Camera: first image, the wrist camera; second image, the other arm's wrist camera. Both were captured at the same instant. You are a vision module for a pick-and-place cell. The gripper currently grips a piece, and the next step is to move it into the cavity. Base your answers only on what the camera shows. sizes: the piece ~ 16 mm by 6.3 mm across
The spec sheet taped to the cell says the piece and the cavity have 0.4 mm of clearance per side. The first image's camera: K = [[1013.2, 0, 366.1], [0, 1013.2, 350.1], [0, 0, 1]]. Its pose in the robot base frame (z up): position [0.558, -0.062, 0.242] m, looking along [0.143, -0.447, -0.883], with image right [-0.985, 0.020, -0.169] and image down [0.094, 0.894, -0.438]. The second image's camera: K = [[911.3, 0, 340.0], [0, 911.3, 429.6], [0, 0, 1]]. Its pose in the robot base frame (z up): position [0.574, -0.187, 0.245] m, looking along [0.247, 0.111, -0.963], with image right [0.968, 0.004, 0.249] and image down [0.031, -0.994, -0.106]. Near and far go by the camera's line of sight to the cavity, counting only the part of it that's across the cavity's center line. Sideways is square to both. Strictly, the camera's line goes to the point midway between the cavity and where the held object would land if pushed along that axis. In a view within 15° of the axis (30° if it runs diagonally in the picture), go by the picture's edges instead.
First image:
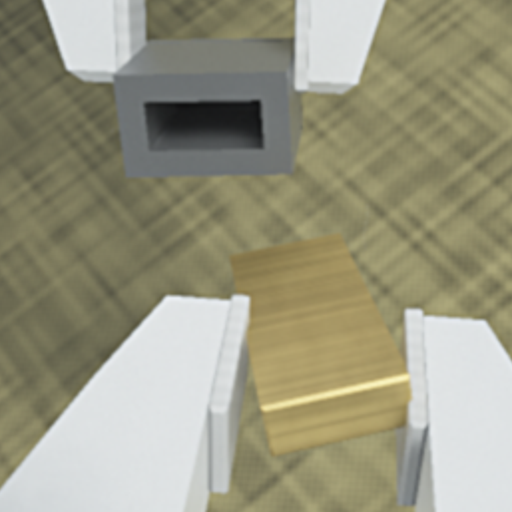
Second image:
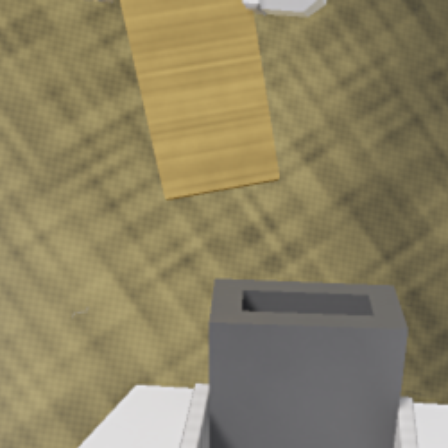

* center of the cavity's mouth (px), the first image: [204, 125]
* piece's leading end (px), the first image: [288, 263]
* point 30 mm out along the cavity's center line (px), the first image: [168, 190]
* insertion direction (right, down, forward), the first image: [0.00, -0.45, 0.89]
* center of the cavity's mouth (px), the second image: [307, 302]
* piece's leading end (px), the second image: [221, 185]
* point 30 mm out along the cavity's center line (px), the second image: [320, 57]
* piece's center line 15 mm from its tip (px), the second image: [199, 73]
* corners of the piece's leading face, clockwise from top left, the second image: [164, 189], [274, 170], [280, 180], [165, 201]
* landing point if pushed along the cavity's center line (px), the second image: [221, 253]
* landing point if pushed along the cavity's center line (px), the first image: [292, 238]

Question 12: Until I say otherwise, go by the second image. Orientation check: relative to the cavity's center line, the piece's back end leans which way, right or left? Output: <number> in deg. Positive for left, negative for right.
11.2

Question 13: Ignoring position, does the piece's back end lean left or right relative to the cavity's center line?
left

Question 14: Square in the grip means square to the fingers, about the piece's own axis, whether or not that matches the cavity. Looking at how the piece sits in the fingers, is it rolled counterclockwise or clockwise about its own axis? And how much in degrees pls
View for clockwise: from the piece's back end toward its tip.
13.0 deg counterclockwise

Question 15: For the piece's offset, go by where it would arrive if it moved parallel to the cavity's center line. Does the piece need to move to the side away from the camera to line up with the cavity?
No

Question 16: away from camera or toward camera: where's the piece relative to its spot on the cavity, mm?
away from camera, 17.5 mm

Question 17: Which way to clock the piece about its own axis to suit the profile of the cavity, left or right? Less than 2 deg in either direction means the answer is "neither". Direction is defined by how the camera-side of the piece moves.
left
